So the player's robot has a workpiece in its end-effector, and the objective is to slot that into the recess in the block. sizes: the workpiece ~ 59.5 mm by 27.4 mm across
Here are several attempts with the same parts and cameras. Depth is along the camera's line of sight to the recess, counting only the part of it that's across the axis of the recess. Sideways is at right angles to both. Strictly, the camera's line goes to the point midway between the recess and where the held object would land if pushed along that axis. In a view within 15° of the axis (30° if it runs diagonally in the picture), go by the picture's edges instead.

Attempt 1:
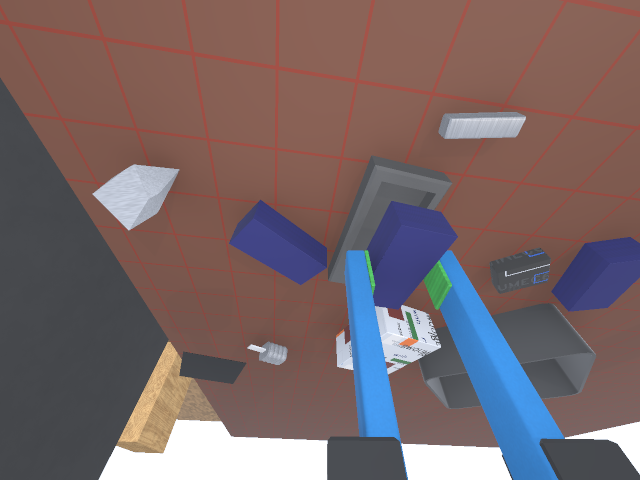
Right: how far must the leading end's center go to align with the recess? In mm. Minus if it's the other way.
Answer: -1
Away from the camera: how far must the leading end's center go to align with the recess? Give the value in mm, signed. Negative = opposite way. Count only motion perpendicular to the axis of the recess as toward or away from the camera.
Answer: -1
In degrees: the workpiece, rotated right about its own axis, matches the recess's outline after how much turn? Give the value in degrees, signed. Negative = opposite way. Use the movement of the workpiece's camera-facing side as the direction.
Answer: 0
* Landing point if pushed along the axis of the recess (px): (386, 233)
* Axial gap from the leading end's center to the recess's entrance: 14 mm

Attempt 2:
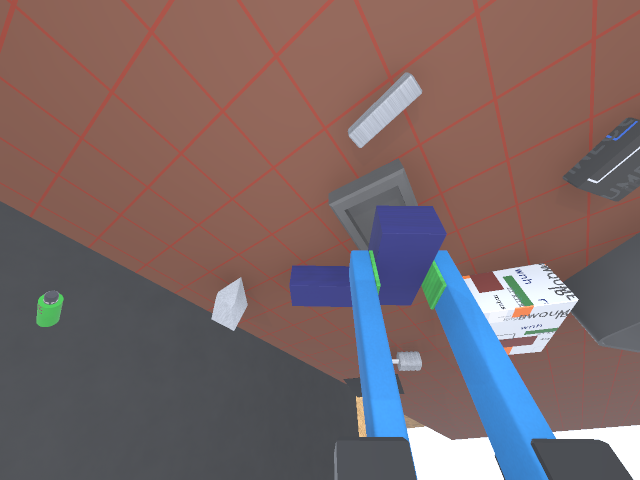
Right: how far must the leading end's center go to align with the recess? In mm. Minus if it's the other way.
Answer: 1
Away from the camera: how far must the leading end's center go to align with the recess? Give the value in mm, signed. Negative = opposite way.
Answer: 3
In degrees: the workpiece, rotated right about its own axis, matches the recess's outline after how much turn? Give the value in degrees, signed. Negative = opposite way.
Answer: -30
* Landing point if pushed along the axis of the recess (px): (387, 232)
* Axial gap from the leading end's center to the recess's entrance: 13 mm

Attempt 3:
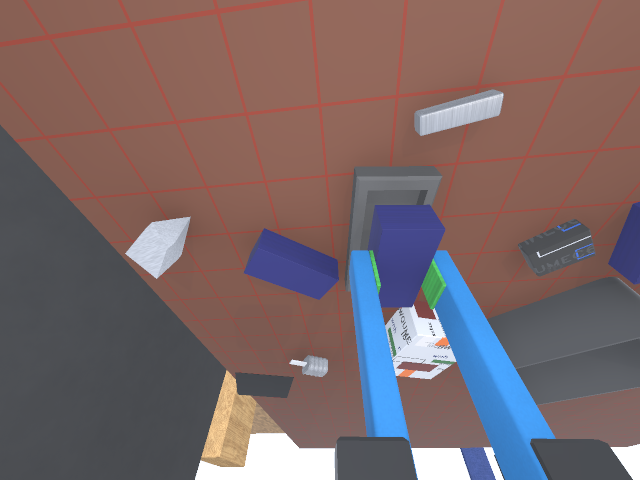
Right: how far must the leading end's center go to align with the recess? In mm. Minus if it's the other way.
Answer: 0
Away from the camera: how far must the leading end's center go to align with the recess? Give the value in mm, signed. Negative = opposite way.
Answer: 0
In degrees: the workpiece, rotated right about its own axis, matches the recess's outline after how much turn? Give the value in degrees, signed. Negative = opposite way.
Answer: 0
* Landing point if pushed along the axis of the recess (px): (387, 236)
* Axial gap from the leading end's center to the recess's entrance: 11 mm

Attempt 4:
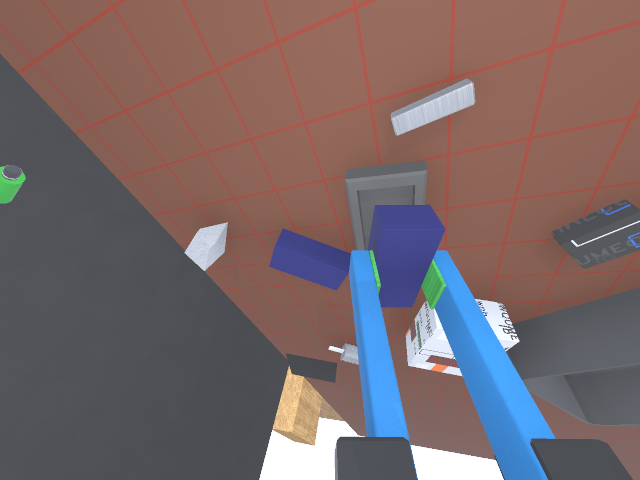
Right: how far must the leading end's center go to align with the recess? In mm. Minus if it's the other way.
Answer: -2
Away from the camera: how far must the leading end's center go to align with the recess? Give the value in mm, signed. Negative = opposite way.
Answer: 3
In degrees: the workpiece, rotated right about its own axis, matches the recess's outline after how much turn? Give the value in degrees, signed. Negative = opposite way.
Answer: -12
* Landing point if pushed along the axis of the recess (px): (390, 227)
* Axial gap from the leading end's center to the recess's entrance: 19 mm

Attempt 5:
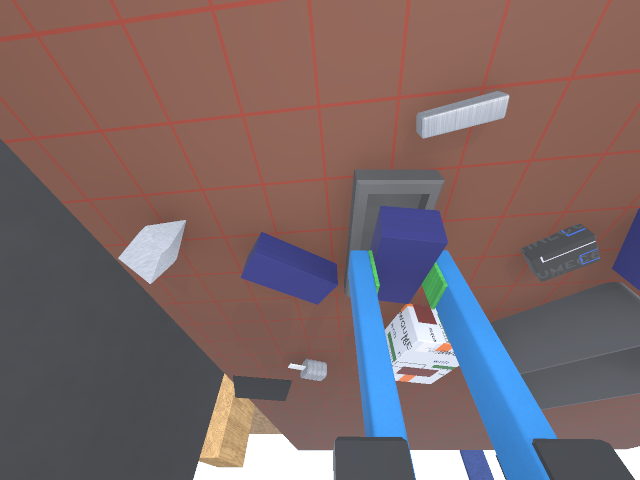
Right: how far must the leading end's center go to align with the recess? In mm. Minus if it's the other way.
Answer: -3
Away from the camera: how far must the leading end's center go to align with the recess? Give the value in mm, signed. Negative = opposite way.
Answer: 0
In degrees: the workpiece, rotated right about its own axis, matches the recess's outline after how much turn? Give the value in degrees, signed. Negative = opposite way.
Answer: -1
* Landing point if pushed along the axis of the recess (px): (392, 238)
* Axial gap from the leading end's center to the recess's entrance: 7 mm

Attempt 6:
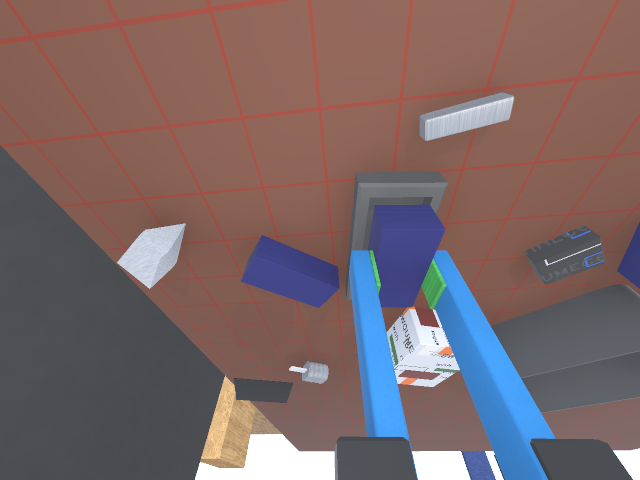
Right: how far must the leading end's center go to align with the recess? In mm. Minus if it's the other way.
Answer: 0
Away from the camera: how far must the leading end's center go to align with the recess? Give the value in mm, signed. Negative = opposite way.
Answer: 0
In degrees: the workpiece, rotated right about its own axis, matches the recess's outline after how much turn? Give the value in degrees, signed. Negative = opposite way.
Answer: 0
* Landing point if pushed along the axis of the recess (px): (389, 244)
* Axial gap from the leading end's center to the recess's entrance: 4 mm

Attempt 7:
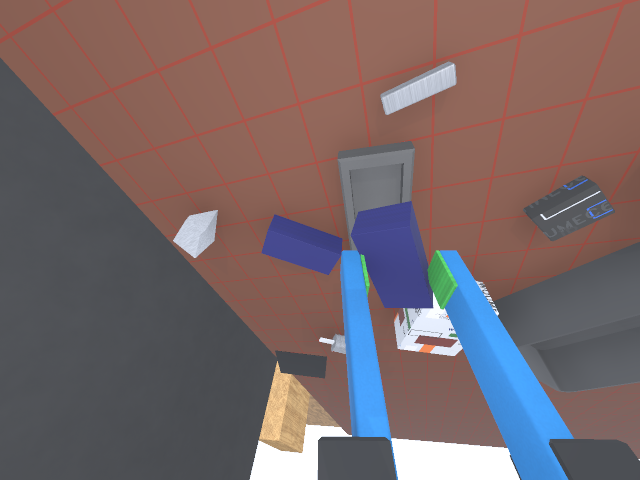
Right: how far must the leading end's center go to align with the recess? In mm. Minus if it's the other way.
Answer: -9
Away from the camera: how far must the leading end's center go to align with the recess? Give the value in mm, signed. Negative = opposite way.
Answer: -5
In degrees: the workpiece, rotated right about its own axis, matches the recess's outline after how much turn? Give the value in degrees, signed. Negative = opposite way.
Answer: 15
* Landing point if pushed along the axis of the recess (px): (391, 214)
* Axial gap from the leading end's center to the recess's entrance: 34 mm

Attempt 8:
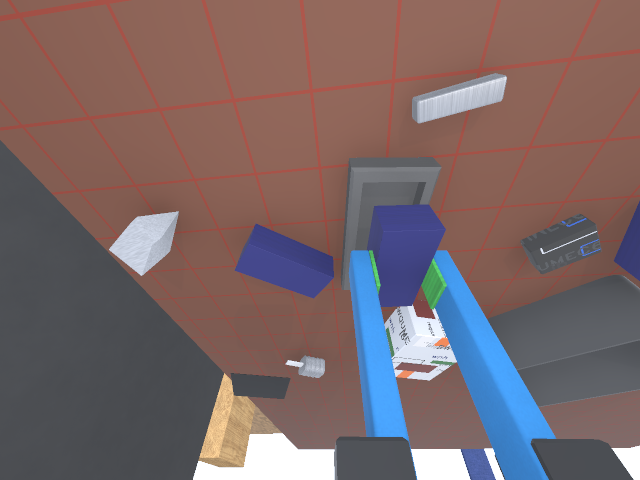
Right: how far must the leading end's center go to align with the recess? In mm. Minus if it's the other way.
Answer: -1
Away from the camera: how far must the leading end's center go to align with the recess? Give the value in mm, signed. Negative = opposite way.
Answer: -7
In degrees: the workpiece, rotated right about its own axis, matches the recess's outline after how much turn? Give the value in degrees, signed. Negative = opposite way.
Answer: 0
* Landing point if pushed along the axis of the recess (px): (387, 239)
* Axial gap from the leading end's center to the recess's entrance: 8 mm
